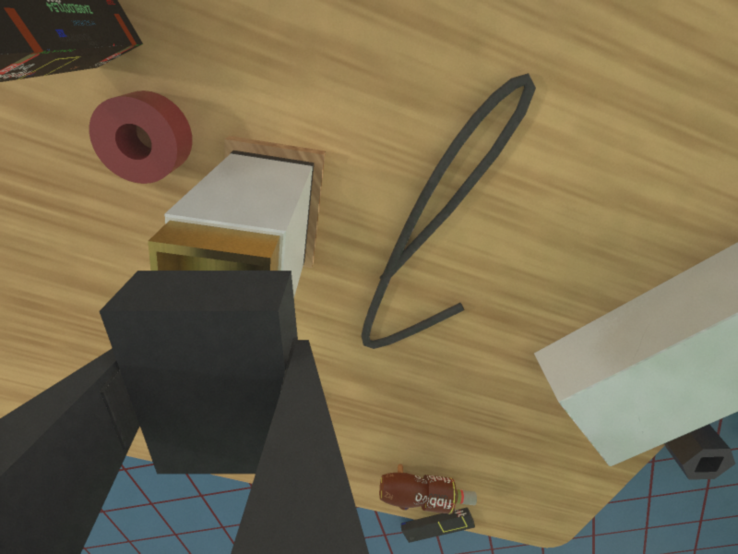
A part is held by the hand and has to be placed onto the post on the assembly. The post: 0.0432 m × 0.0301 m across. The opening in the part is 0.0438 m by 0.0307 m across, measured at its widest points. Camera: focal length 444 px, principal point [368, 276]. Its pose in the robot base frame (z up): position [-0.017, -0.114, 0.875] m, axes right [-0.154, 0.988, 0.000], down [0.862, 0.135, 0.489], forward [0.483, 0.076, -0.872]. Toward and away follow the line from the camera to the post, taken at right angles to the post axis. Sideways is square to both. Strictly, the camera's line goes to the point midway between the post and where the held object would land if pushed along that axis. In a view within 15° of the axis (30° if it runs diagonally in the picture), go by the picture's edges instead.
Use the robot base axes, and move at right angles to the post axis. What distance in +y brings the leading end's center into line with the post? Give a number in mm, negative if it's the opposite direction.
-8.7
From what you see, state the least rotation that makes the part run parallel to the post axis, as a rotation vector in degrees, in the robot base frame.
[0, 0, 0]
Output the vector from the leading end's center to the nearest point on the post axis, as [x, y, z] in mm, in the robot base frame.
[0.3, -8.7, 0.0]
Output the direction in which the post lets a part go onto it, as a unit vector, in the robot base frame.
[0.00, 0.00, -1.00]
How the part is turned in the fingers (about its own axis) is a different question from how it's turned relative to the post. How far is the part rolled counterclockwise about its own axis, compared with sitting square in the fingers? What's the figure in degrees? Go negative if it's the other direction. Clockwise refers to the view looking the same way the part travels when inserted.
0.0
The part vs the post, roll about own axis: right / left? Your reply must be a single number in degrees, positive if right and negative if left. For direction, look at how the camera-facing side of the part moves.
-8.9
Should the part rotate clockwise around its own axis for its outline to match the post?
yes
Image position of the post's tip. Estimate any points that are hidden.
[211, 320]
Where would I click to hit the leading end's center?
[231, 353]
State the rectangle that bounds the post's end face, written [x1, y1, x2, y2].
[147, 241, 270, 386]
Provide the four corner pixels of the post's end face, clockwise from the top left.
[147, 241], [270, 257], [263, 386], [160, 374]
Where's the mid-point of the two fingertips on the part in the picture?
[224, 365]
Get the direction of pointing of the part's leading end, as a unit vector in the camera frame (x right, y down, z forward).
[0.00, -0.49, 0.87]
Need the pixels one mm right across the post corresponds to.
3.8
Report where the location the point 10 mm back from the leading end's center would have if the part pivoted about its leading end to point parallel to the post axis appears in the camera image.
[219, 381]
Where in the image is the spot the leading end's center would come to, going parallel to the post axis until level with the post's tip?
[243, 323]
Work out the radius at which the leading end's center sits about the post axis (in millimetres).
8.7
